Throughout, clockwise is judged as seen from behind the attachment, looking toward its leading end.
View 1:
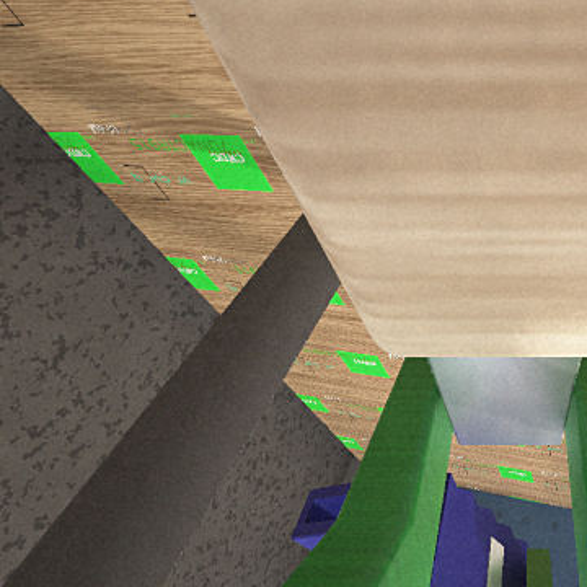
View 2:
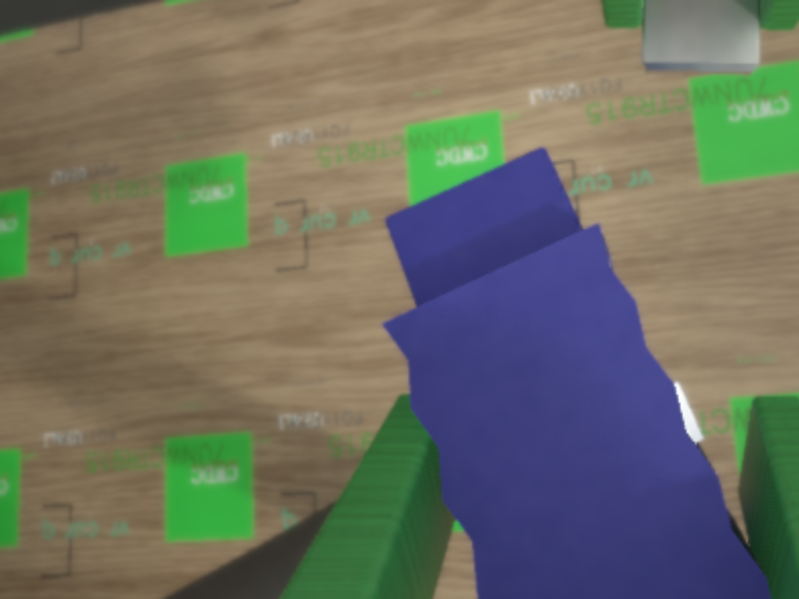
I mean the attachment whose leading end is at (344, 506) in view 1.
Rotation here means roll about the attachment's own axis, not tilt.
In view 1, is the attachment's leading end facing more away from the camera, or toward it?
toward
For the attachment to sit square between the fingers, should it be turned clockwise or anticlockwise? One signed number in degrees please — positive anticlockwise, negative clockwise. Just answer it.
-3
